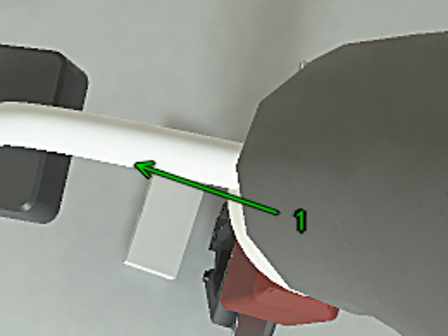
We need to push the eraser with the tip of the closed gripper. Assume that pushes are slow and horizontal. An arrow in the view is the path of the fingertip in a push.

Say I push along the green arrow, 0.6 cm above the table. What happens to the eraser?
It slides, and turns counterclockwise by about 60° (seen from above).
